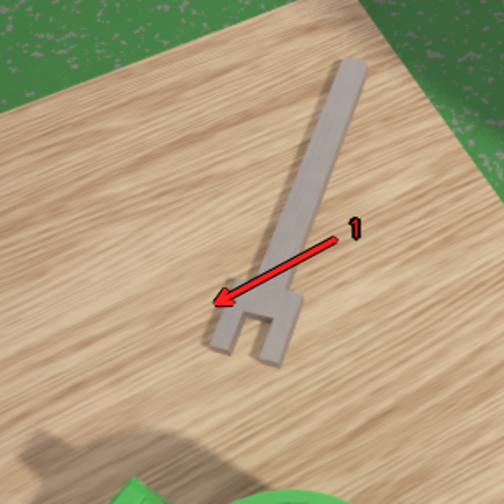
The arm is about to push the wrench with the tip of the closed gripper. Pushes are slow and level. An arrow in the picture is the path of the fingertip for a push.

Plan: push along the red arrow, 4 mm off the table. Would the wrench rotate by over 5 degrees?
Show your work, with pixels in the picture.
The push goes from (334, 239) to (217, 302).
In the picture, it goes mostly left.
The center of mass is at (302, 206).
The push's line passes below the center of mass.
Pushing left, below the center of mass, turns it clockwise.
Answer: Yes.
